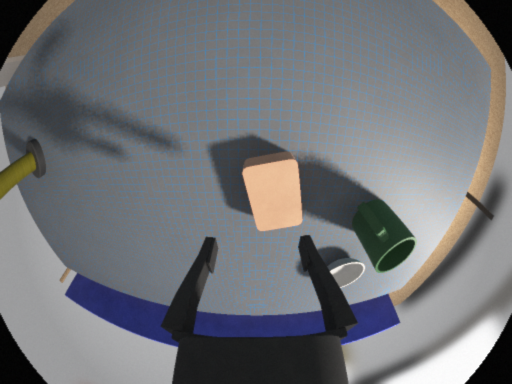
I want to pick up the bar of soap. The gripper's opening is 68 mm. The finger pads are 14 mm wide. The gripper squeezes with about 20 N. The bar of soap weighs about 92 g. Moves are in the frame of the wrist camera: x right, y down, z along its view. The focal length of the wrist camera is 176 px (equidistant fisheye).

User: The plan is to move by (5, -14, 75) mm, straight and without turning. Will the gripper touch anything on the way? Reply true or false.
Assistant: true

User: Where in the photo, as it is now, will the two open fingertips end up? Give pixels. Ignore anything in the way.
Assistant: (233, 214) and (288, 213)

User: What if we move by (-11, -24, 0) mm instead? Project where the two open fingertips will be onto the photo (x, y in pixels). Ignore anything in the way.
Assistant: (203, 213) and (286, 212)

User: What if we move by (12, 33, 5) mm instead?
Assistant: (233, 275) and (308, 272)

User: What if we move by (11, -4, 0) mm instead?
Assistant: (229, 238) and (311, 236)

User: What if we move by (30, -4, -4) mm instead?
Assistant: (252, 240) and (333, 236)
